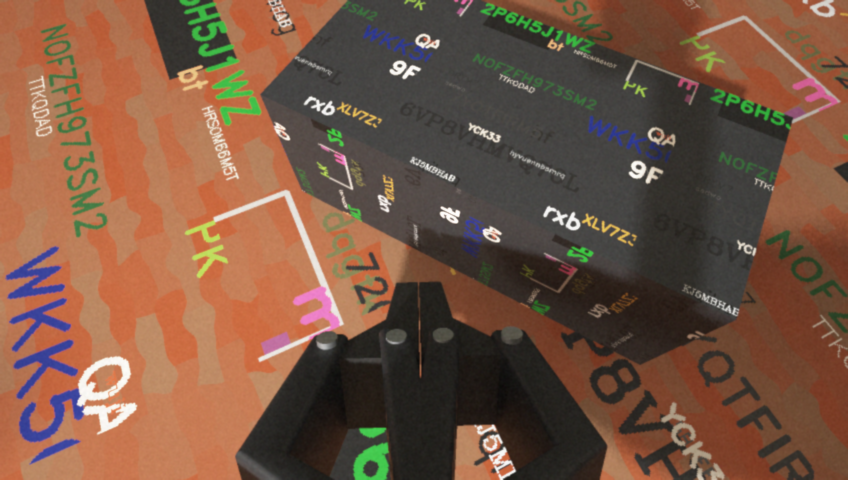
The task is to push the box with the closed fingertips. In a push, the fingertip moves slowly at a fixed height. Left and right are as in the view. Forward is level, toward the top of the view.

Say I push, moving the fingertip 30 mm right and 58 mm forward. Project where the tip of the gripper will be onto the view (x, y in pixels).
[509, 145]

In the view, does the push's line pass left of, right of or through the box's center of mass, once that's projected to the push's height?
Through it

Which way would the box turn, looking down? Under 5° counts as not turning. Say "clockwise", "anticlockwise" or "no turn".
no turn
